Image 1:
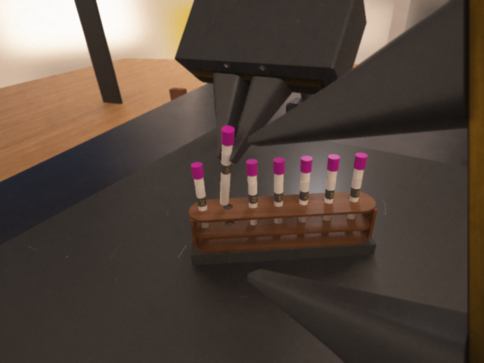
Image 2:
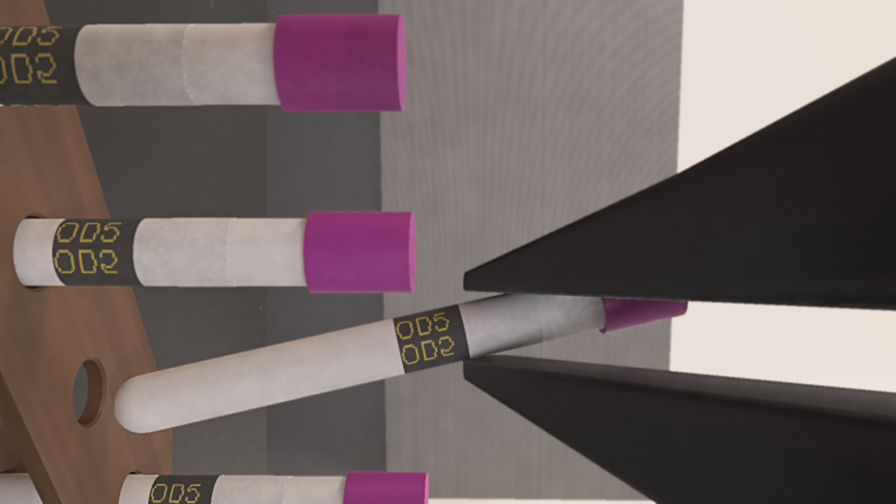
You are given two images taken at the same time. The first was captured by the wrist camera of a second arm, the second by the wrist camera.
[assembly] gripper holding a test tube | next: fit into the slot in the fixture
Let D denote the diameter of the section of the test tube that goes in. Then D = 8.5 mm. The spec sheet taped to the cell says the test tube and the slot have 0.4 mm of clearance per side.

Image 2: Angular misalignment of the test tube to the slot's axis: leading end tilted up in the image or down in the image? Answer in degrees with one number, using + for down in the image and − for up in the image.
13
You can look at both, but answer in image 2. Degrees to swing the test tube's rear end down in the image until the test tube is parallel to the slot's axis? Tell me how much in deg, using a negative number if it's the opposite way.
13
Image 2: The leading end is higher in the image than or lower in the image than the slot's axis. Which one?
lower
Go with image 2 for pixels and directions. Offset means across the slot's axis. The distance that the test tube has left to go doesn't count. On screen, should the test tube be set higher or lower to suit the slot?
higher
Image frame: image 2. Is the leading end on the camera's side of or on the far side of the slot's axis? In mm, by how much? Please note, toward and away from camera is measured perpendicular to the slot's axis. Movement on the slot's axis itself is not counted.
far side, 2.6 mm
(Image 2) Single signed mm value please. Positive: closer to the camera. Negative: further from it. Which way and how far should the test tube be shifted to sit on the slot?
2.6
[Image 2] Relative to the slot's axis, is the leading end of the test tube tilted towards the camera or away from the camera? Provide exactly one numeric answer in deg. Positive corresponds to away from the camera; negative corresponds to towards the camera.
-4
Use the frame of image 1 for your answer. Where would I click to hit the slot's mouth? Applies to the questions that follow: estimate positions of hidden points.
[228, 206]
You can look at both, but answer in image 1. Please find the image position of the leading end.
[224, 204]
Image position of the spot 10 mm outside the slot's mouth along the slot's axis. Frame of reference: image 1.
[227, 198]
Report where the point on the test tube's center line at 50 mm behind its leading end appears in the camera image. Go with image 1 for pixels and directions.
[226, 164]
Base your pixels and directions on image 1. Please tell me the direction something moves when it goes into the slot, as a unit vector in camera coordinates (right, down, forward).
[0.05, 0.86, 0.52]
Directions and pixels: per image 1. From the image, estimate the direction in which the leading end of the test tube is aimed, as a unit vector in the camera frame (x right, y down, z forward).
[-0.08, 0.73, 0.68]
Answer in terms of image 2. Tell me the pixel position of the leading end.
[115, 410]
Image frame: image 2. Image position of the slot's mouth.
[90, 392]
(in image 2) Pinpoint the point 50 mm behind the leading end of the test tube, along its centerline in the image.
[446, 335]
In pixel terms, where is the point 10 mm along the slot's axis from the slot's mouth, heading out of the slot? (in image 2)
[158, 392]
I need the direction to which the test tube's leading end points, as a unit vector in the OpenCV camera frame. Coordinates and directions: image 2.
[-0.97, 0.21, -0.07]
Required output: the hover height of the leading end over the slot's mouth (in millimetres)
2.8 mm
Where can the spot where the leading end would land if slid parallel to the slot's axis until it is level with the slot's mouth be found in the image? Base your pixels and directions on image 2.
[97, 410]
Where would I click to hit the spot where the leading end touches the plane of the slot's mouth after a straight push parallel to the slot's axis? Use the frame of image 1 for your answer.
[224, 206]
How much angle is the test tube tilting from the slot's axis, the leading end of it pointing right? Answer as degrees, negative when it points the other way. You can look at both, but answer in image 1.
-6
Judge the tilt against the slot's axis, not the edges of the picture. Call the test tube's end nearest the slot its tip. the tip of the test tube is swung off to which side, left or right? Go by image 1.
left
